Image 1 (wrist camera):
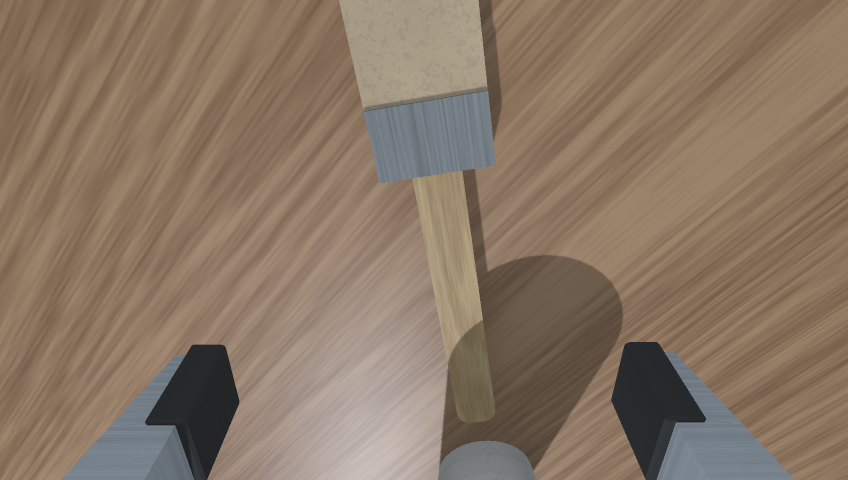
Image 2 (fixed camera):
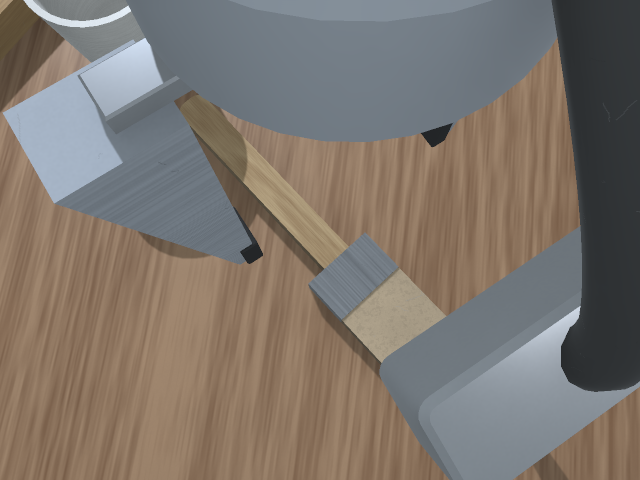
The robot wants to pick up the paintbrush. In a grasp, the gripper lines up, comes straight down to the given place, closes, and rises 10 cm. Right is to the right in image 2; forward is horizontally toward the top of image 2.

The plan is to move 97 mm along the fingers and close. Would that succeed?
Yes.
